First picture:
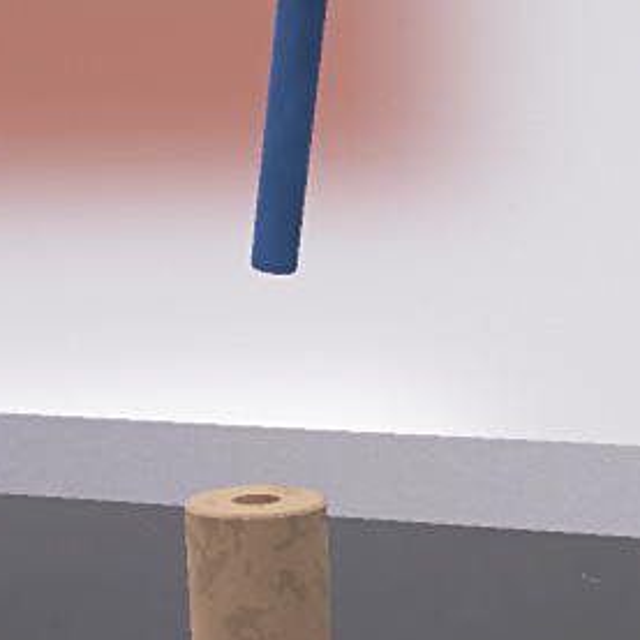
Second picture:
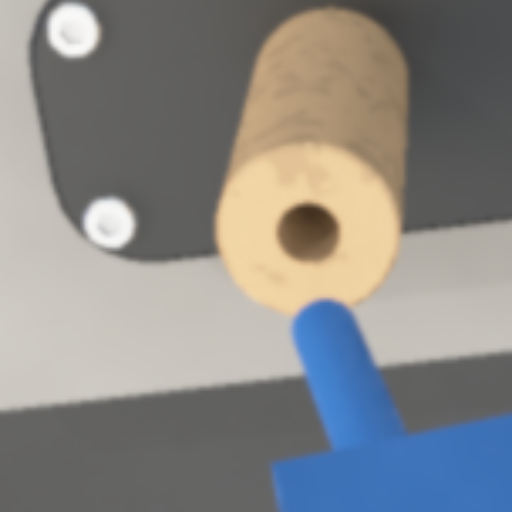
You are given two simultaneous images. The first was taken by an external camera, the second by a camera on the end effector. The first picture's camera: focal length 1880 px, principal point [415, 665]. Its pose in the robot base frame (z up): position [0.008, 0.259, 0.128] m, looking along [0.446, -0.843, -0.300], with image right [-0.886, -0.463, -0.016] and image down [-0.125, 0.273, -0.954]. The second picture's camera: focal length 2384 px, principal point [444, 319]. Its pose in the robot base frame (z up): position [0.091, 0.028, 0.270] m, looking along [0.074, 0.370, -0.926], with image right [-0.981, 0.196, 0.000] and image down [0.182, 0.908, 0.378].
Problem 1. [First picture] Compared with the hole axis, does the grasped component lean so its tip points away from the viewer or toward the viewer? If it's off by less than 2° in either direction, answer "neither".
Away

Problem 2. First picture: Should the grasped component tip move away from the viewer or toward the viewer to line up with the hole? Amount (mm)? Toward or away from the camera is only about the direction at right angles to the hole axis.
1 mm away

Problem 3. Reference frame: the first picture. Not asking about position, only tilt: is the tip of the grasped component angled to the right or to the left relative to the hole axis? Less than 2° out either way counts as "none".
Left

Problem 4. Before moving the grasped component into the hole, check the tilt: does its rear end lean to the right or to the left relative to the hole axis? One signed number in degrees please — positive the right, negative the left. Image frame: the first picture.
8
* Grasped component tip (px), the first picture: [273, 269]
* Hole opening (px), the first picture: [255, 499]
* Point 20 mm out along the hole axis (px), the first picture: [247, 310]
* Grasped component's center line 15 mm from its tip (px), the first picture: [289, 120]
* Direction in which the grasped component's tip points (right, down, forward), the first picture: [-0.14, 0.90, 0.42]
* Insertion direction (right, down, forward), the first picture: [0.02, 0.95, 0.30]
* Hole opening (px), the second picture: [308, 233]
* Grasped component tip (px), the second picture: [323, 328]
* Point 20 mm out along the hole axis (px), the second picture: [294, 325]
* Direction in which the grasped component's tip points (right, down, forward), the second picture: [-0.20, -0.37, 0.91]
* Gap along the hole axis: 24 mm
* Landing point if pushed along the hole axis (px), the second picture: [337, 215]
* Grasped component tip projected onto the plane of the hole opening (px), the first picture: [282, 499]

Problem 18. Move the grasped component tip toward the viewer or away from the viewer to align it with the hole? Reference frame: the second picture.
Away

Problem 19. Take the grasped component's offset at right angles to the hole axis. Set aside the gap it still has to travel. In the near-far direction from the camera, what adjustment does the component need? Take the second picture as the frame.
Move it farther from the camera.
